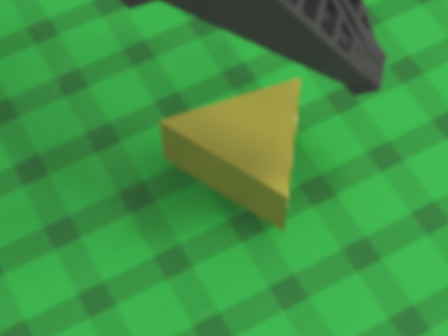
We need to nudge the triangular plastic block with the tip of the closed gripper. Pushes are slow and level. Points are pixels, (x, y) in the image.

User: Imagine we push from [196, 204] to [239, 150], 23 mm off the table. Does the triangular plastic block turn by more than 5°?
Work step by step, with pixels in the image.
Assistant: In the image, it goes mostly up.
The center of mass is at [248, 149]. Projected to the push's height, it's at [248, 138].
The push's line passes through the center of mass.
Pushing up, through the center of mass, slides it with almost no turn.
Answer: No.
